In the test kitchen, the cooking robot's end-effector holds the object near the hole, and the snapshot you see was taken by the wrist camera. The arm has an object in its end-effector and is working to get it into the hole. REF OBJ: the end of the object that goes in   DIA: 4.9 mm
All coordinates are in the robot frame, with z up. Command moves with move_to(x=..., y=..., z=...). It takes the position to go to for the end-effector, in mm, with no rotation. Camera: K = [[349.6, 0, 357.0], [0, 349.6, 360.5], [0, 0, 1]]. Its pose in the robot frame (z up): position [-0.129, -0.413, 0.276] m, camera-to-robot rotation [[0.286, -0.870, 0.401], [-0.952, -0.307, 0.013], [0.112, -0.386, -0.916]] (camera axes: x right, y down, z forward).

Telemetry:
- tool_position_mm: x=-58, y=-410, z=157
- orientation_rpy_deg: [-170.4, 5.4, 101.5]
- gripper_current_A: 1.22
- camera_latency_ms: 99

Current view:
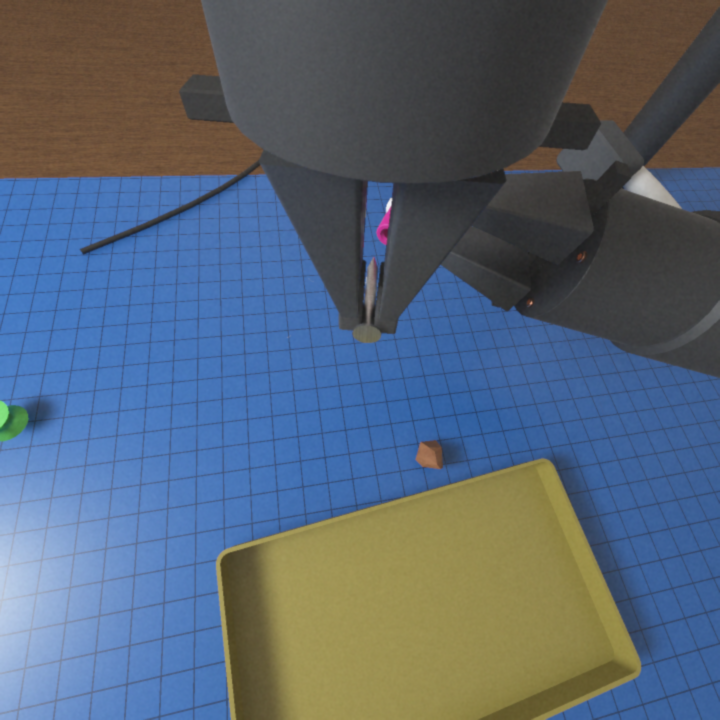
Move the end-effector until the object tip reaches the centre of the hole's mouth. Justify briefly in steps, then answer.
Now at x=-58, y=-410, z=157
Move by x=12, y=-3, z=3
x: -58 + 12 = -46
y: -410 - 3 = -413
z: 157 + 3 = 160
Answer: move_to(x=-46, y=-413, z=160)
